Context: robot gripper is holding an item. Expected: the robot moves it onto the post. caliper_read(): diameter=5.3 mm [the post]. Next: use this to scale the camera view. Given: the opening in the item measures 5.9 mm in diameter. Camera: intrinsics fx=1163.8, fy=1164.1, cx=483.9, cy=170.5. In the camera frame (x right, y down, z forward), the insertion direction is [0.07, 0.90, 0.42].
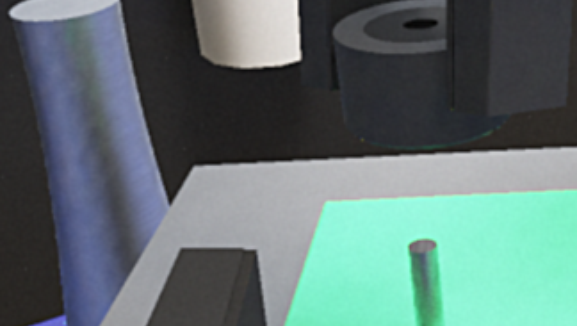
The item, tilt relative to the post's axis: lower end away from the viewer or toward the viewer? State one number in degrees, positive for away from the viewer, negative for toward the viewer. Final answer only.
0
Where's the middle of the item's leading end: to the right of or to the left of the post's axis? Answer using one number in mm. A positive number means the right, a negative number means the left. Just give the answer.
3
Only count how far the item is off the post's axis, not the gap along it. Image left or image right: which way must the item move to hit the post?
Image left
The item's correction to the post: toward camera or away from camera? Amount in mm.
Toward camera, 3 mm.
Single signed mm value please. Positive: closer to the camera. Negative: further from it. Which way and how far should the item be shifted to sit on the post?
3
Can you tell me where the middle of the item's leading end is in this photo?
(429, 116)
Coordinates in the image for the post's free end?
(422, 245)
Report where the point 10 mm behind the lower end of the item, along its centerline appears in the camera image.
(424, 60)
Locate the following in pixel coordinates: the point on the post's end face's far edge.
(421, 238)
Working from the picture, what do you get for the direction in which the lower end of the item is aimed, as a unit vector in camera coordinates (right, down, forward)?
[0.07, 0.90, 0.42]
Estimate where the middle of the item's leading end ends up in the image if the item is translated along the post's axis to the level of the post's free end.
(440, 234)
